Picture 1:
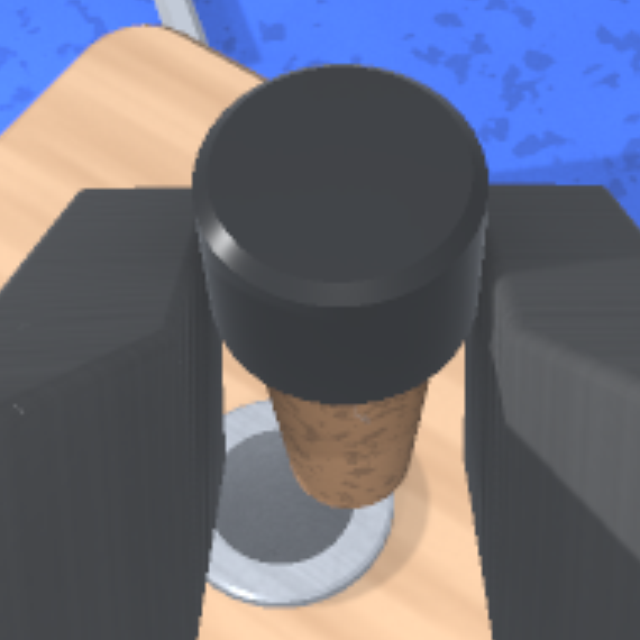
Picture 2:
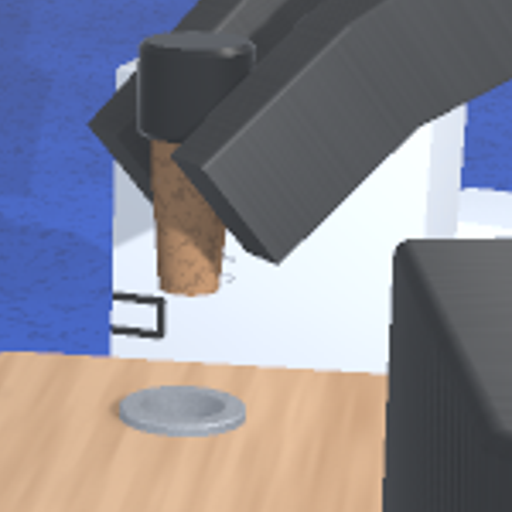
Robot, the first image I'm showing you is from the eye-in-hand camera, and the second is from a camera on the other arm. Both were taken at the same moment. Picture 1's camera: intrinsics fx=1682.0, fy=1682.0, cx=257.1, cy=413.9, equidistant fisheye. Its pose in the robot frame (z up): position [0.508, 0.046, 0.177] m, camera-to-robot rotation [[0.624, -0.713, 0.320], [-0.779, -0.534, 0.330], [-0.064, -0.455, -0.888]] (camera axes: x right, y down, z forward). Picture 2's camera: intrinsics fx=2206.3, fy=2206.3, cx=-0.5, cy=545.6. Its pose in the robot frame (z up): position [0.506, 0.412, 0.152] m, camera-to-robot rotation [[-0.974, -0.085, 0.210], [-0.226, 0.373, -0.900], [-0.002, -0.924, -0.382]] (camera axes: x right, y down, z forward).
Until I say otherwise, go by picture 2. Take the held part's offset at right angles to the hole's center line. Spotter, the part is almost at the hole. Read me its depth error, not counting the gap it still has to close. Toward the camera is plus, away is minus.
-7.4 mm
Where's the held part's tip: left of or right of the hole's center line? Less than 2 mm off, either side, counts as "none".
none
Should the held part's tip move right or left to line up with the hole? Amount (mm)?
Left, 0.4 mm
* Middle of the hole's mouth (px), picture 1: (281, 495)
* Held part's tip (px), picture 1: (350, 453)
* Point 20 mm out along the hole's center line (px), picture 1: (268, 389)
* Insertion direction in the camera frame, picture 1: [0.06, 0.45, 0.89]
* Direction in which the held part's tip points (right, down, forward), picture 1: [0.06, 0.45, 0.89]
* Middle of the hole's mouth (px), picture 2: (182, 404)
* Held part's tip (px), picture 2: (188, 287)
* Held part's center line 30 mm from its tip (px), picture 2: (195, 94)
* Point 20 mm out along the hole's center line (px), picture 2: (186, 279)
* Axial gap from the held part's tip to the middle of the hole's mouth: 16.7 mm
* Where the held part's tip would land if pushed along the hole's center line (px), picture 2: (185, 389)
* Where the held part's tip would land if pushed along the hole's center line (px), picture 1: (353, 536)
